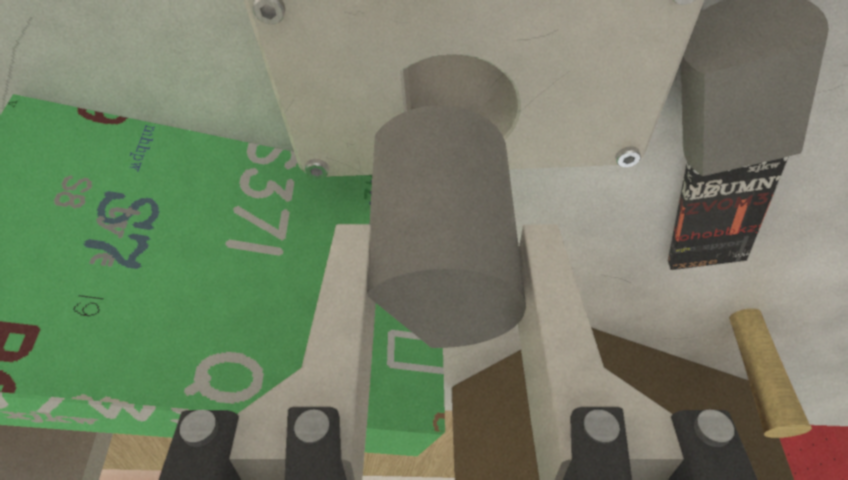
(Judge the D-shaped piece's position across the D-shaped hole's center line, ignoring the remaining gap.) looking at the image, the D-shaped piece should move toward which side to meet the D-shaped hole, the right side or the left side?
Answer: the right side
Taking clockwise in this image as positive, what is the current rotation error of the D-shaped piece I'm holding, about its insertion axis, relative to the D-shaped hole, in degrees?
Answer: -25°
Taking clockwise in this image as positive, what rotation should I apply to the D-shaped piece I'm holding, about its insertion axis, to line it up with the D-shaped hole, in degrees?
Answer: +25°
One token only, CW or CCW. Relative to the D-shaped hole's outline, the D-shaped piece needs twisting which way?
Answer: CW
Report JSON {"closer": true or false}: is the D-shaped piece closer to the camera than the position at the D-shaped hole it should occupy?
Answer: {"closer": true}
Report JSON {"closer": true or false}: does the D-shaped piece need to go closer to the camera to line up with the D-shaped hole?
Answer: {"closer": false}
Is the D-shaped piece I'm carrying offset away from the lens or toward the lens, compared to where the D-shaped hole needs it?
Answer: It's offset toward the lens.
